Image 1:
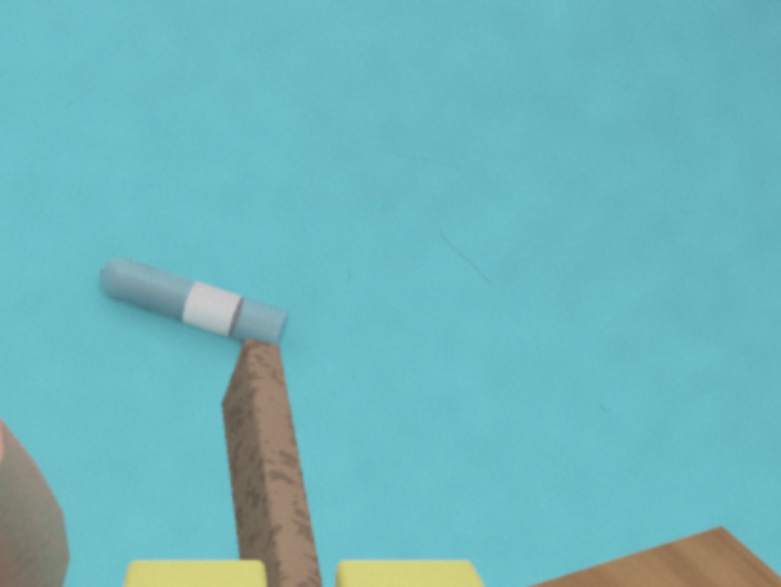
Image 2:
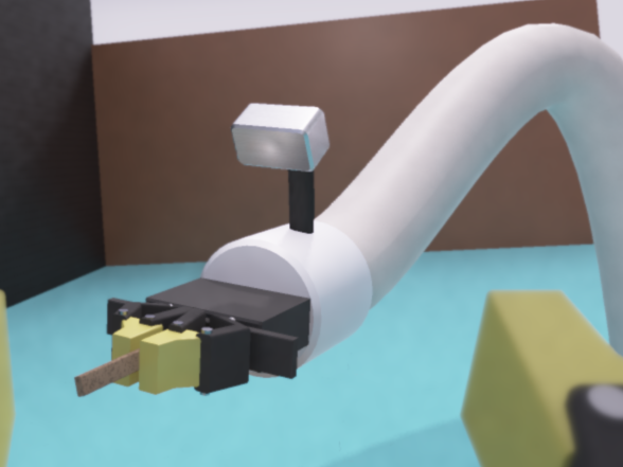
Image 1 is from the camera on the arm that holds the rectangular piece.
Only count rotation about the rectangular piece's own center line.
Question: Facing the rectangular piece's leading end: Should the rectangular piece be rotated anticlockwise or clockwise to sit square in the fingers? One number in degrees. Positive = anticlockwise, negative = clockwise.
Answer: -15
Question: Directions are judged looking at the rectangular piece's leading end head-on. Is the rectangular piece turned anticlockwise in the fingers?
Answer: yes
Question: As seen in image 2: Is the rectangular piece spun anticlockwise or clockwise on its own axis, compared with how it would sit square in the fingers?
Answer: anticlockwise
